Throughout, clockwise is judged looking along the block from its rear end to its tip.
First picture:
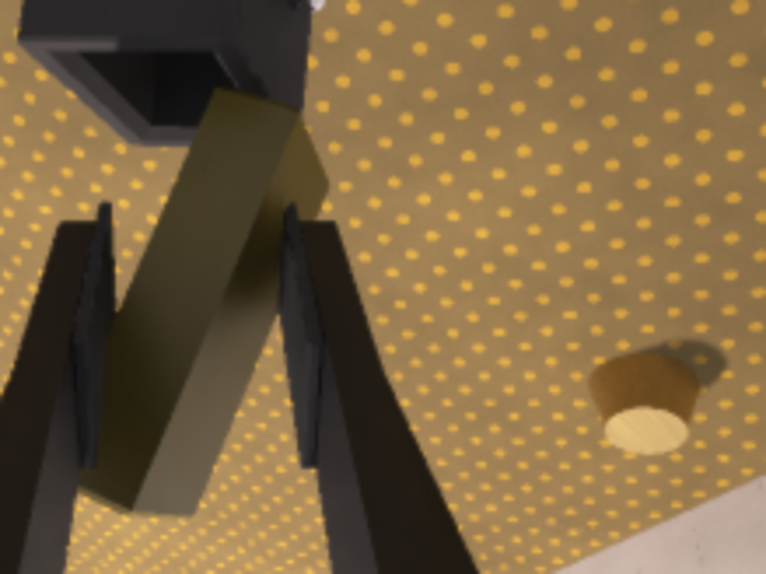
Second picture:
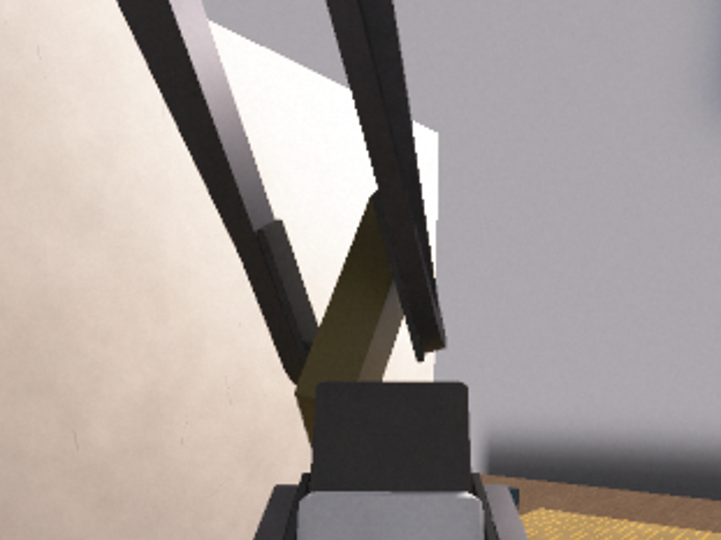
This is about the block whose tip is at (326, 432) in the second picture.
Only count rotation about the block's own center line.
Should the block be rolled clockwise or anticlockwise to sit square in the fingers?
clockwise
